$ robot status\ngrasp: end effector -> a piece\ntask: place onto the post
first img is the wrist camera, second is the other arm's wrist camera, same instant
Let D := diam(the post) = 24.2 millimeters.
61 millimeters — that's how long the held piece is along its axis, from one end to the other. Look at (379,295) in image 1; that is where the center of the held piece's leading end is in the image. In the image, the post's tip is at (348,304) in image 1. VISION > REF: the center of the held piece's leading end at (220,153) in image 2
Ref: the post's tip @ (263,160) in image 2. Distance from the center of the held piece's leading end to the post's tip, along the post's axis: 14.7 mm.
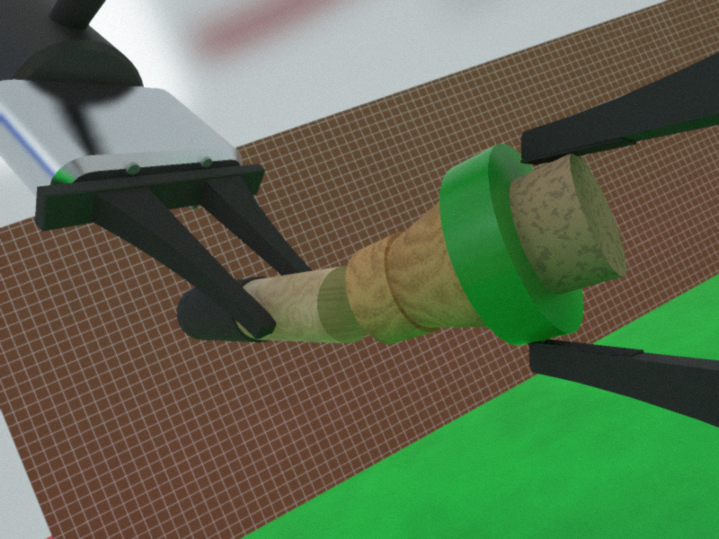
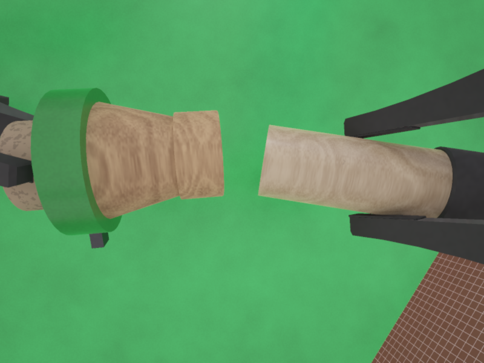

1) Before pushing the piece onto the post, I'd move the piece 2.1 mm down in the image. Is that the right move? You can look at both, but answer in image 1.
Not yet. Swing the piece's tail end 13 degrees down in the image and 10 degrees towards the camera, pivoting on its leading end. Then make that move, and push it straight on.
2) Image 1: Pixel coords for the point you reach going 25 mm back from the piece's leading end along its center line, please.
(453,267)
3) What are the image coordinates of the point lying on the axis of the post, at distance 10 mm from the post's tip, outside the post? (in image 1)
(370,303)
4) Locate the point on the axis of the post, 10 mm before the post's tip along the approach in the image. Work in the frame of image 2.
(234,155)
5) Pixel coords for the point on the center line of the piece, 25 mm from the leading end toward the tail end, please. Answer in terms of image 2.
(144,158)
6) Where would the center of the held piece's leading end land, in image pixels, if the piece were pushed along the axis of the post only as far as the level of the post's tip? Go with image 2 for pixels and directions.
(263,160)
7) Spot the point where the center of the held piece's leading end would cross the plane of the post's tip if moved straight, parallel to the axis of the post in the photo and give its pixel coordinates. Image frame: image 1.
(347,297)
